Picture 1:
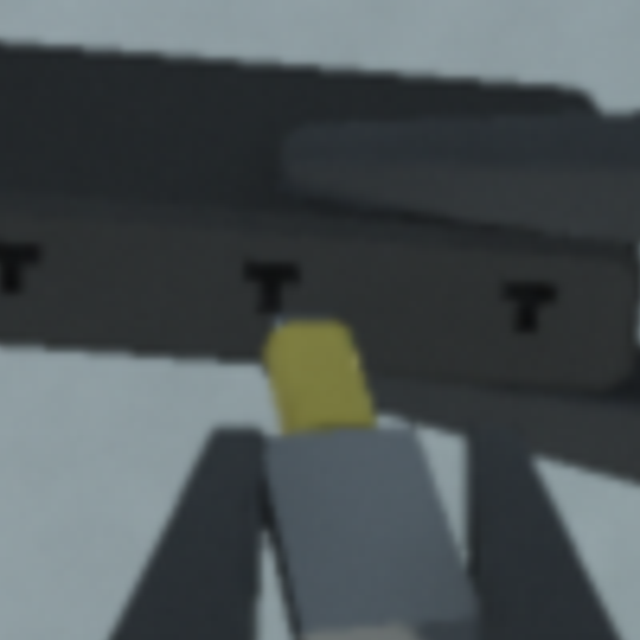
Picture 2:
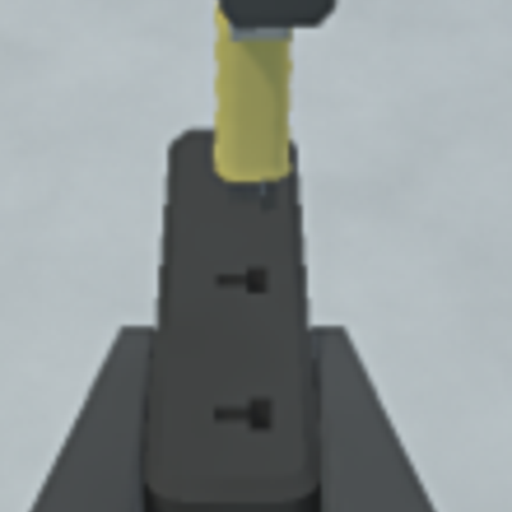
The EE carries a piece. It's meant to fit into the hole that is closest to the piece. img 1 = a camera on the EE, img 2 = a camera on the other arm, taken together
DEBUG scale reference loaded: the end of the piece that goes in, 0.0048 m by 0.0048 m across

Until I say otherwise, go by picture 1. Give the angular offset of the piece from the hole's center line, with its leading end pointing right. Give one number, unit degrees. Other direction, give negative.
-8
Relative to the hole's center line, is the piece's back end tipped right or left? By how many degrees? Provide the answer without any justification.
8° right
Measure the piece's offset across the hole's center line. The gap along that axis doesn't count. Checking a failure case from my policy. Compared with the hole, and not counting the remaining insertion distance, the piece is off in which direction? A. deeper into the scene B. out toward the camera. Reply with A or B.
B
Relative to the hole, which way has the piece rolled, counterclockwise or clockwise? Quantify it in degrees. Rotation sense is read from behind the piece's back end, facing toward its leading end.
Can't tell exactly from this view: probably between 17° clockwise and 13° counterclockwise. I'd look again from closer, or from another side.
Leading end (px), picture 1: (302, 336)
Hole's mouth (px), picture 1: (270, 288)
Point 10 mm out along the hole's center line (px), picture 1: (267, 334)
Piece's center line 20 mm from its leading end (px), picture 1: (332, 443)
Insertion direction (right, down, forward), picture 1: [-0.02, -0.38, 0.92]
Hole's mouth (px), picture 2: (242, 280)
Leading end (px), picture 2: (251, 198)
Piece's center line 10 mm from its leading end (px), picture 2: (252, 116)
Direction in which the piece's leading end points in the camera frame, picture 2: [0.00, 0.81, 0.59]
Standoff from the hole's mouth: 0.012 m
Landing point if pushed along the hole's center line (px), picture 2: (250, 295)
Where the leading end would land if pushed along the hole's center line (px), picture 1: (304, 282)
